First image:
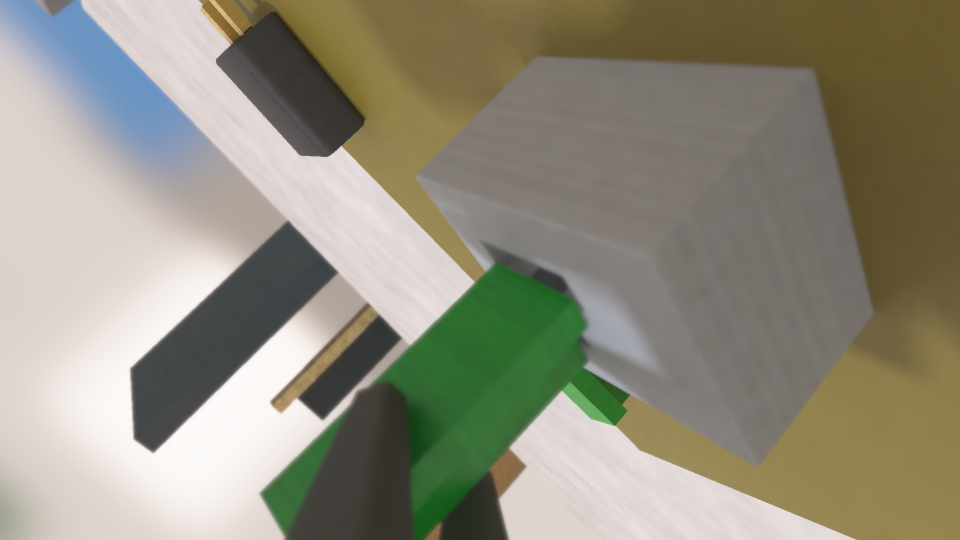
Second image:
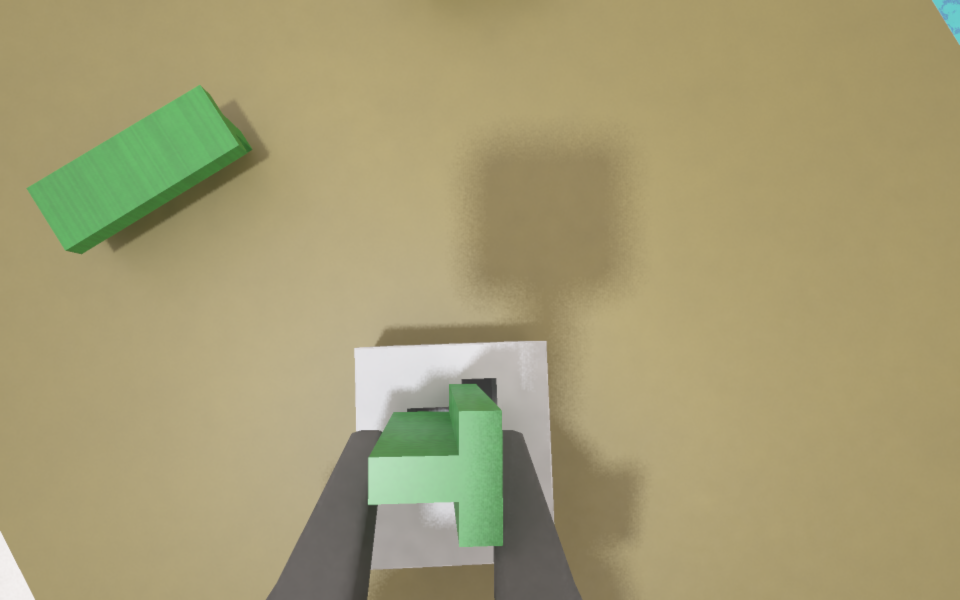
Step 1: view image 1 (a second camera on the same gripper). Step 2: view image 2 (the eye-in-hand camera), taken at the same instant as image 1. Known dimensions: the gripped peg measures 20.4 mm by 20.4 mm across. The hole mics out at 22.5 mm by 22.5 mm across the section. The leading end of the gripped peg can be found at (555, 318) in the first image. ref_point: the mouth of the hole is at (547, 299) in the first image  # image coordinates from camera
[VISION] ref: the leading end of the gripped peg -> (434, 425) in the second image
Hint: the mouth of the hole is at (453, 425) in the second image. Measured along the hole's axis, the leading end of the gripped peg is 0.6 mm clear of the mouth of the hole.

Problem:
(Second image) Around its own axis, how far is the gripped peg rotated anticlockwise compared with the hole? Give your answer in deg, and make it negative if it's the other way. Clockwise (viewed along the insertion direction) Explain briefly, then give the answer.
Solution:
Across its tip, its midline runs from (393, 426) to (475, 425)
Matched to the hole, that would run from (393, 427) to (475, 423)
So it's rolled about 2° clockwise
Final answer: -2
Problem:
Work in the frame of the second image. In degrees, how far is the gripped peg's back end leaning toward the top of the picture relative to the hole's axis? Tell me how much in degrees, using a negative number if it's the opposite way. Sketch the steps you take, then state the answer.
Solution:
Tip at (434, 425)
50 mm back along its center line: (436, 472)
If it were straight, that would be at (420, 472)
The difference has a component of 0.0 px toward the bottom of the picture
At about 6.39 px/mm, that's 0.0 / 6.39 = 0.0 mm
Its back end leans asin(0.0 / 50) = 0° that way
Final answer: 0
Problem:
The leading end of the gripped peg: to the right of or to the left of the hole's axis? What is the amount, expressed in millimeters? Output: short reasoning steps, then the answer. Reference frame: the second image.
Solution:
Tip at (434, 425), hole at (453, 425)
Gap along the axis ≈ 0.6 mm
Pushed straight in, it lands at (434, 425)
Its miss has a component of 18.0 px to the left
Scale that way ≈ 4.03 px/mm
Offset = 18.0 / 4.03 = 4.5 mm
Final answer: 4.5 mm left
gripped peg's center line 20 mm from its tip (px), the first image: (475, 400)
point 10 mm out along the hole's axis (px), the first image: (508, 342)
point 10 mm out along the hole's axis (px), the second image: (452, 431)
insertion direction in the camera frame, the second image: [-0.03, 0.07, 1.00]
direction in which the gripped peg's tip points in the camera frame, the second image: [-0.08, 0.07, 0.99]
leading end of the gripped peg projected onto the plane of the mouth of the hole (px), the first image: (557, 315)
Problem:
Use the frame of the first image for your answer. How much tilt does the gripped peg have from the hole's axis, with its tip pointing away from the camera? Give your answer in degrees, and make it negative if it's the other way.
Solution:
2
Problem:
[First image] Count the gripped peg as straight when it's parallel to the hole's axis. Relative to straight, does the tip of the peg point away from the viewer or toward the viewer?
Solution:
away
